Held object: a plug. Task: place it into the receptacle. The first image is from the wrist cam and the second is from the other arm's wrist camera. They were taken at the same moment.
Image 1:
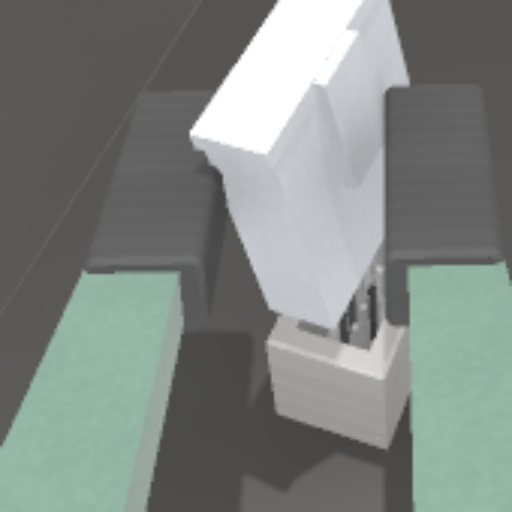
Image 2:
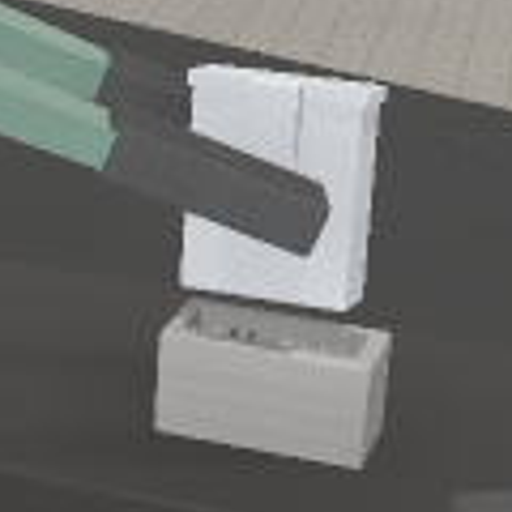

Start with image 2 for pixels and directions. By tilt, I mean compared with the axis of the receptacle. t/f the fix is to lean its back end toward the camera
true
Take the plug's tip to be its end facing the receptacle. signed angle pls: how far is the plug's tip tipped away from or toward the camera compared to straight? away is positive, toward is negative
-9°
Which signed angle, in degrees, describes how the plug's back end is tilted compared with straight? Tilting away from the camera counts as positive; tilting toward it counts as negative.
+9°
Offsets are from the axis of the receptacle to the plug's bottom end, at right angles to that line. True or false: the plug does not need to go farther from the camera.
True
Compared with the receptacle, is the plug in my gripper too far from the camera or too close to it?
It's too far from the camera.
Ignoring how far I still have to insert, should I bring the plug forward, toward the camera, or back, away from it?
I should bring it forward.
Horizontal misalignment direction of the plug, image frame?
left
